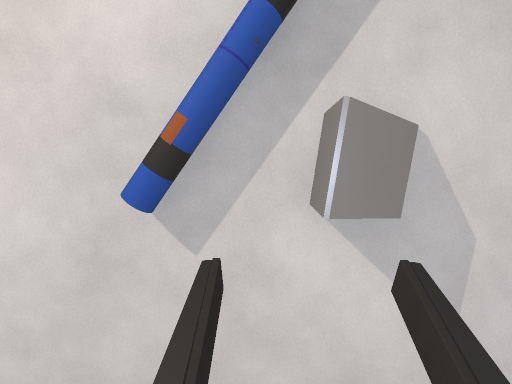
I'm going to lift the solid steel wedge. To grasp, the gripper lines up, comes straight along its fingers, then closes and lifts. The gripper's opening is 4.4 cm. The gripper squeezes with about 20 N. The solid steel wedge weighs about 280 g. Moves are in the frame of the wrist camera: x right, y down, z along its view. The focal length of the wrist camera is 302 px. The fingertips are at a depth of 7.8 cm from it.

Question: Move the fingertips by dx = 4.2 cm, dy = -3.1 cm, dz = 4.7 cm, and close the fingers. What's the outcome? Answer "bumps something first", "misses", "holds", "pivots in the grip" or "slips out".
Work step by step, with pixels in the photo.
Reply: Open fingertips: (336, 168) and (444, 168)
Their height above the table: 1.4 cm
Way in: a finger hits the solid steel wedge at (336, 209).
Answer: bumps something first

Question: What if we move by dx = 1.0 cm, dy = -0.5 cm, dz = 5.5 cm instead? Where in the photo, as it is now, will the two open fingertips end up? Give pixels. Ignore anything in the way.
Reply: (258, 228) and (359, 228)

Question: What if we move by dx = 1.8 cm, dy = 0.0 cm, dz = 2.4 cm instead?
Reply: (282, 253) and (414, 255)

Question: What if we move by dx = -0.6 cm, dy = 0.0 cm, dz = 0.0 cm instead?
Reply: (201, 272) and (372, 274)

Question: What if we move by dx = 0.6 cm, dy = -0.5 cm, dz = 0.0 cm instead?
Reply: (243, 252) and (416, 254)

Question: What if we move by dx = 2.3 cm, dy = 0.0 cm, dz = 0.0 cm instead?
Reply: (311, 272) and (486, 274)

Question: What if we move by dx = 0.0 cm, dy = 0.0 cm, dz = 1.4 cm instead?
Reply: (227, 260) and (373, 262)

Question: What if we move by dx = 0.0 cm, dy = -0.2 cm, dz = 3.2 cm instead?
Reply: (232, 242) and (354, 243)
